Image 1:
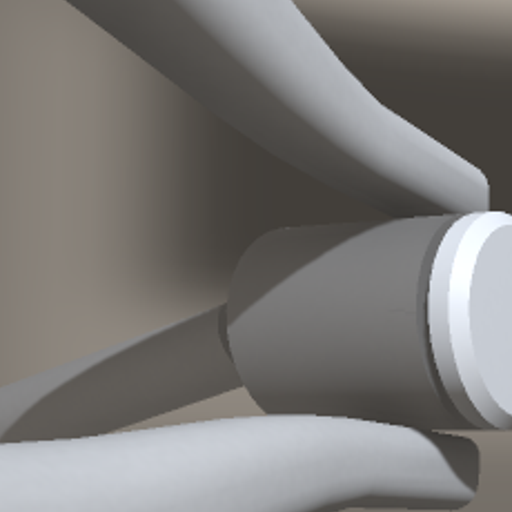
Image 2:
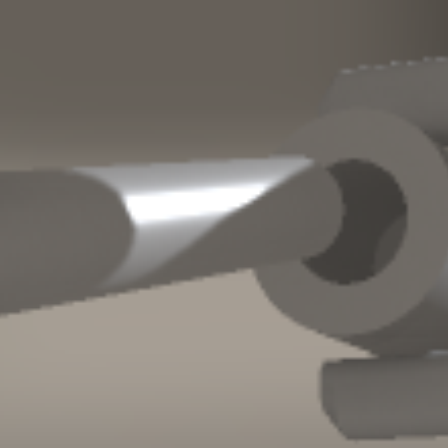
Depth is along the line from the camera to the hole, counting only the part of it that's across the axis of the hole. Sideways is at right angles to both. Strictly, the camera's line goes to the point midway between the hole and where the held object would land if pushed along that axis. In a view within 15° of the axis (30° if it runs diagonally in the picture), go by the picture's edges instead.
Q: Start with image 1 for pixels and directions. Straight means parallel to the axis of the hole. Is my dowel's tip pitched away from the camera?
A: Yes.

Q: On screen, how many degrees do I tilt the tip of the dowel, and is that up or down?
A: 15°, down

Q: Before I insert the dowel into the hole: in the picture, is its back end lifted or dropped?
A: Dropped

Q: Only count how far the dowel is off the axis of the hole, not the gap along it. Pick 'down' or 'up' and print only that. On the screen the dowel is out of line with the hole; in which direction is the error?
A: down

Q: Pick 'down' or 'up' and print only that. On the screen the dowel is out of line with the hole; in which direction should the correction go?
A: up

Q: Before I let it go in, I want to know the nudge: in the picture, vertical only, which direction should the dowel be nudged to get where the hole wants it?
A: Up

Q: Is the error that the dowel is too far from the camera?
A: Yes

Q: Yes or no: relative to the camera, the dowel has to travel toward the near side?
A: Yes
